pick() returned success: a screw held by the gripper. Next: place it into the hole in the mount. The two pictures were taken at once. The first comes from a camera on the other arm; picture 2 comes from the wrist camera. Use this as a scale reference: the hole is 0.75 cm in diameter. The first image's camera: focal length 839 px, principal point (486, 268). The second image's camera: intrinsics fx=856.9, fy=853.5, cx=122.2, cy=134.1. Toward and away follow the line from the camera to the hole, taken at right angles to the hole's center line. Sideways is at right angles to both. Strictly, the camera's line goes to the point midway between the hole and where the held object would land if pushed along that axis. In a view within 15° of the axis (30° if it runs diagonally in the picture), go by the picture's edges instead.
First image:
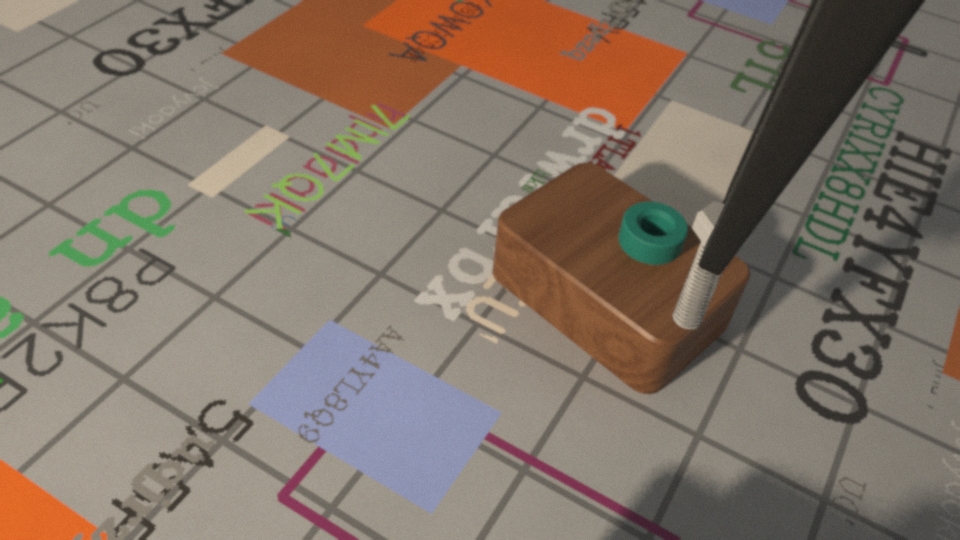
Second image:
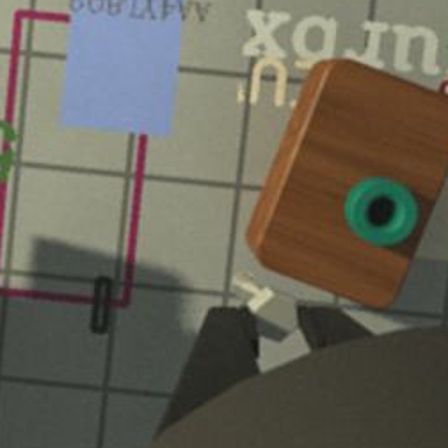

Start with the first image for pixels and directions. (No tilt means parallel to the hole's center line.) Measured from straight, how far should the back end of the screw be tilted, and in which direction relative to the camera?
7°, toward the camera

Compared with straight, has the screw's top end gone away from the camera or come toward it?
Away

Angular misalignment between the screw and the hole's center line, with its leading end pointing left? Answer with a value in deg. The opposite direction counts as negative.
1

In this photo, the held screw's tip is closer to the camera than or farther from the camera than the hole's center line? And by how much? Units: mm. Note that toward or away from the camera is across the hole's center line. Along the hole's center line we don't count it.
35 mm closer
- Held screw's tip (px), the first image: (686, 319)
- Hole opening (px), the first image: (655, 222)
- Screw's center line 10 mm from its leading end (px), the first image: (701, 283)
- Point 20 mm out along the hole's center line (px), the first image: (675, 159)
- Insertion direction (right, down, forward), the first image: [-0.07, 0.68, 0.73]
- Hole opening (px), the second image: (385, 213)
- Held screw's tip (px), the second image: (243, 284)
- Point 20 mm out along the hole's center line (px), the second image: (412, 229)
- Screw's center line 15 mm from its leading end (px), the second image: (261, 302)
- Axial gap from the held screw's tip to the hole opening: 9 mm
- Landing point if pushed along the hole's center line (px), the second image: (238, 274)
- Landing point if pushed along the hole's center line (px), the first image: (676, 346)

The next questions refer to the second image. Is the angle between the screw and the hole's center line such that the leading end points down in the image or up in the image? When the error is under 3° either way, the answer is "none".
none

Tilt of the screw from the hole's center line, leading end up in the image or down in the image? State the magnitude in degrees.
1° up
